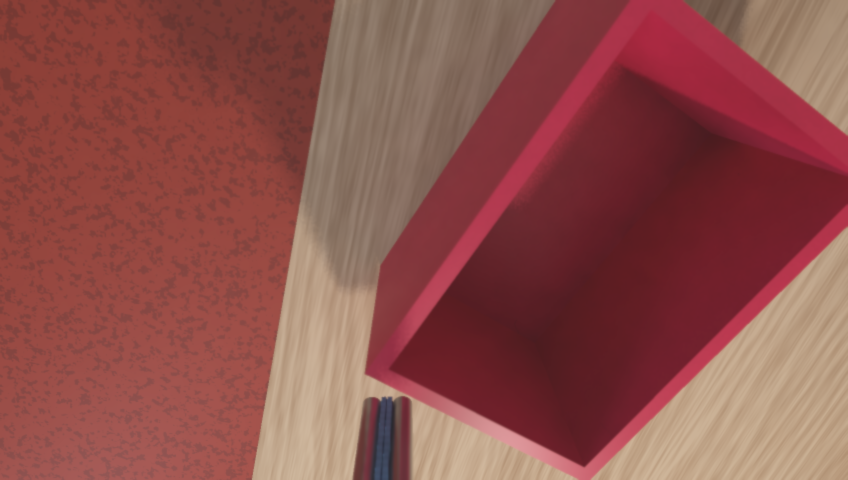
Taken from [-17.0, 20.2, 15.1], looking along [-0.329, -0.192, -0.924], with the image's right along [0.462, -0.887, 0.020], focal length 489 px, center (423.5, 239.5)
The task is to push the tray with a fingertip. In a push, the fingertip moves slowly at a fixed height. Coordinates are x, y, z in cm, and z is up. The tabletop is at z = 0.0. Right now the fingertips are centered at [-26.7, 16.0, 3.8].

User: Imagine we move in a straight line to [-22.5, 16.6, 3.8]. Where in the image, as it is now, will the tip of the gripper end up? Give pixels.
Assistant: [437, 305]

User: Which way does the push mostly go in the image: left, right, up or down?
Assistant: up

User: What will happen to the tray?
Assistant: It slides, and turns clockwise by about 15° (seen from above).
